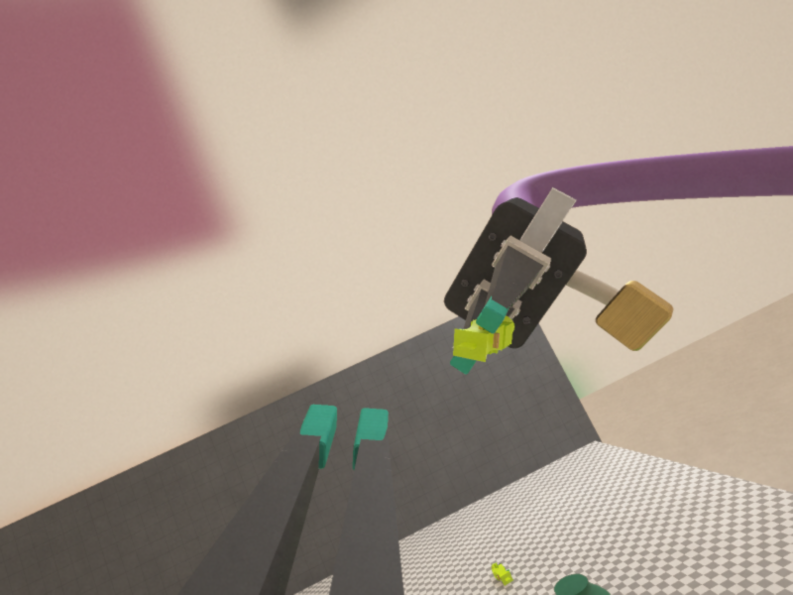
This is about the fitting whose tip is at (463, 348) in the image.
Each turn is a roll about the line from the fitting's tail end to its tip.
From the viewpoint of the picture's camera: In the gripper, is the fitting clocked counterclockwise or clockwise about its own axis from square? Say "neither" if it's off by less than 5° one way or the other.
counterclockwise
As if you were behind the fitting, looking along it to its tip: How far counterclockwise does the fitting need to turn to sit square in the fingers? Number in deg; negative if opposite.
28.1
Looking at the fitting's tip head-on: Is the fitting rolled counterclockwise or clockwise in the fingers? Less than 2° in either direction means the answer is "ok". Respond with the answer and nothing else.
counterclockwise
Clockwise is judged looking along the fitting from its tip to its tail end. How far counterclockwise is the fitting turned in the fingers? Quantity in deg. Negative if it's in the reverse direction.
28.1
